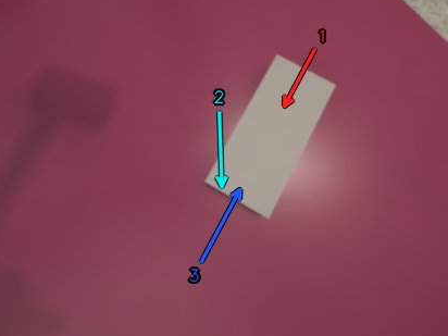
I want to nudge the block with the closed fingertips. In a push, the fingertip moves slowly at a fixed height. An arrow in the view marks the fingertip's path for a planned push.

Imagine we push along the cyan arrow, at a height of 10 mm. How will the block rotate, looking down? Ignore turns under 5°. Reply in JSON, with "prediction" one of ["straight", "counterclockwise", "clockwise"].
{"prediction": "counterclockwise"}

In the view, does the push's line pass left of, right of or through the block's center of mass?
Left of it

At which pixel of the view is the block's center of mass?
[270, 134]

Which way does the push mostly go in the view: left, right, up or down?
down

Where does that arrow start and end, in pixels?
From [219, 112] to [221, 186]
